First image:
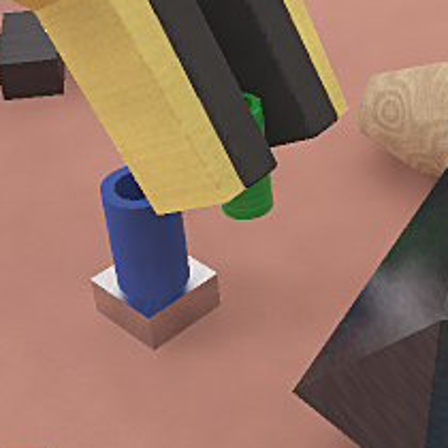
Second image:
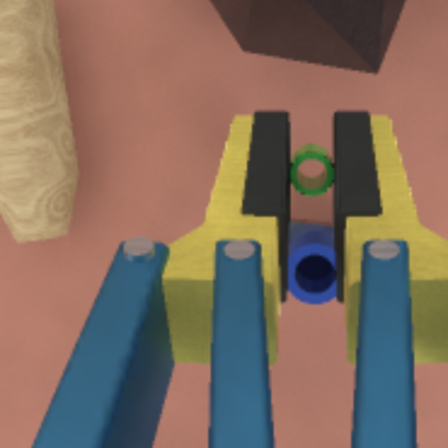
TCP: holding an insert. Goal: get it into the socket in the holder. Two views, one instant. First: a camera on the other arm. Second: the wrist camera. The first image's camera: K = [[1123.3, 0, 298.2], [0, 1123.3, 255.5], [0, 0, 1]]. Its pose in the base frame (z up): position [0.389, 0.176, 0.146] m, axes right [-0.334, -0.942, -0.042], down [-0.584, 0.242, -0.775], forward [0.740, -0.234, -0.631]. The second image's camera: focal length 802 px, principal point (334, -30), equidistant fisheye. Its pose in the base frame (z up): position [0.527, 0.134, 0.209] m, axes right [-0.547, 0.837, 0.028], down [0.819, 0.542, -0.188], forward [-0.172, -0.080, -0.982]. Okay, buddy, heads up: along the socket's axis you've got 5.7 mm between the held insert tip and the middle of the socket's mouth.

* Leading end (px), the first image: (247, 204)
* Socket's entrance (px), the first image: (139, 185)
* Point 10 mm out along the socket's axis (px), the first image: (131, 138)
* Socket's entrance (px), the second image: (314, 274)
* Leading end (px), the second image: (311, 163)
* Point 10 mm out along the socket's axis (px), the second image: (315, 282)
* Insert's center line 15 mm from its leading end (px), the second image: (311, 171)
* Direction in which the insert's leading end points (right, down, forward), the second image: [-0.03, 0.13, 0.99]
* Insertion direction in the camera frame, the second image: [-0.03, 0.19, 0.98]
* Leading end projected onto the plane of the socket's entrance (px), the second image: (311, 162)
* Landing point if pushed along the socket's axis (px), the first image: (250, 231)
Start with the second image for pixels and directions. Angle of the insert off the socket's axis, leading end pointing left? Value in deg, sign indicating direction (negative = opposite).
0
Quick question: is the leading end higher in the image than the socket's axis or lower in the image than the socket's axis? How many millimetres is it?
Higher, 25.2 mm
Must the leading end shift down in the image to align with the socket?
Yes
